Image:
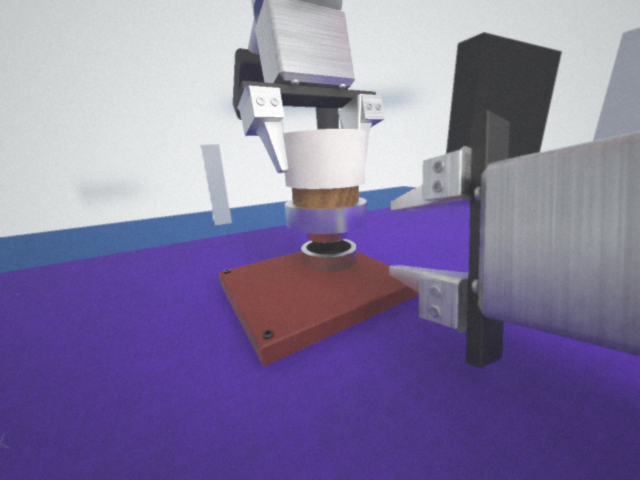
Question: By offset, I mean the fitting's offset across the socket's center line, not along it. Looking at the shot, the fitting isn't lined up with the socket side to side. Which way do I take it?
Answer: Right
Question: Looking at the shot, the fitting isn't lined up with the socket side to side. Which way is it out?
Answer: Left
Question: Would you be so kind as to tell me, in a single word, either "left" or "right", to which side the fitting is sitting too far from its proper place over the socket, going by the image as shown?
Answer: left
